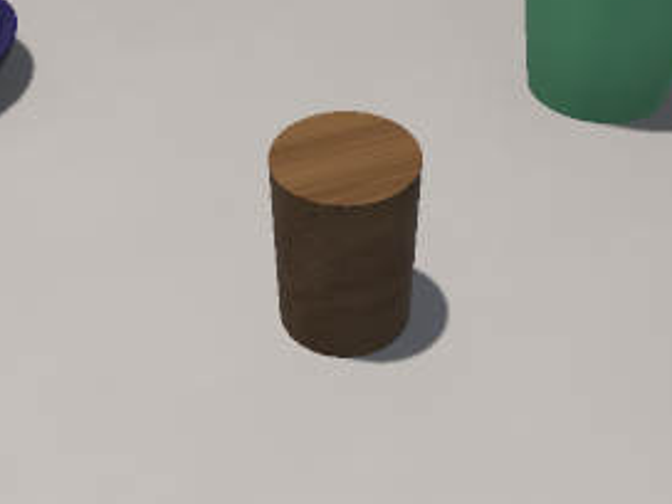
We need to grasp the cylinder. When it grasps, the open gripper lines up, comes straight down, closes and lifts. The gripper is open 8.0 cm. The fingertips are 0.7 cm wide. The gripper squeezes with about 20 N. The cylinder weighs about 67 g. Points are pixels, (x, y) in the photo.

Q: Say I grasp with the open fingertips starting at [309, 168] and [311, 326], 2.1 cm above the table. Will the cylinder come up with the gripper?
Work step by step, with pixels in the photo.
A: Way in: clear.
The fingers overlap it by 4.6 cm from their tips.
Width at the pads: 4.5 cm
Once gripped, the pads press on it about 10° from head-on.
Weight: about 67 g
Center of mass: [344, 237], 1.1 cm horizontally from the middle of where it's gripped
The pads can hold that.
Answer: Yes.
